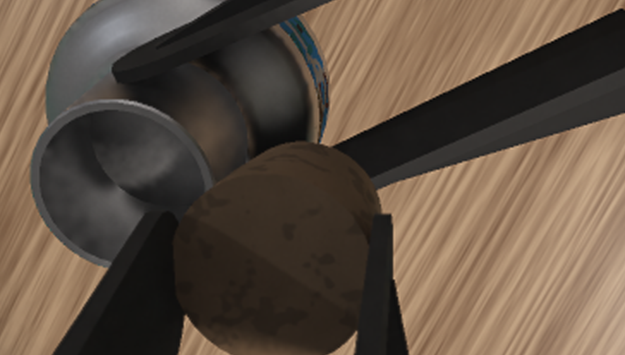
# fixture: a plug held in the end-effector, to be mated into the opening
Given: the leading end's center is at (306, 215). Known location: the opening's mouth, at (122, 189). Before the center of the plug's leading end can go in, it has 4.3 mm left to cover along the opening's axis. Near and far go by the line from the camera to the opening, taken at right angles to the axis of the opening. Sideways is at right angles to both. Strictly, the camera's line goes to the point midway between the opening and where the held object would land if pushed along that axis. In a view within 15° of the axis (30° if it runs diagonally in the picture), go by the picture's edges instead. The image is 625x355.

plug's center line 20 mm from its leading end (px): (277, 263)
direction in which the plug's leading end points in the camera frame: [0.10, -0.28, 0.95]
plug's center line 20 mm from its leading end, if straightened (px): (284, 276)
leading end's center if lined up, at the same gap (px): (113, 200)

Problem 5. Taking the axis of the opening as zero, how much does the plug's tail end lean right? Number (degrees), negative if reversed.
-4.9

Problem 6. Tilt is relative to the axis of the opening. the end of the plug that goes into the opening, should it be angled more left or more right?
left

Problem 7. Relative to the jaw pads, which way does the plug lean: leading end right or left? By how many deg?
right, 4.4°

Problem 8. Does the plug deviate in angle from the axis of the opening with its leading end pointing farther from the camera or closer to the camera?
farther

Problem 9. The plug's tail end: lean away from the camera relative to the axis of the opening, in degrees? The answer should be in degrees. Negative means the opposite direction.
-3.4
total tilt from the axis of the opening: 6.0°
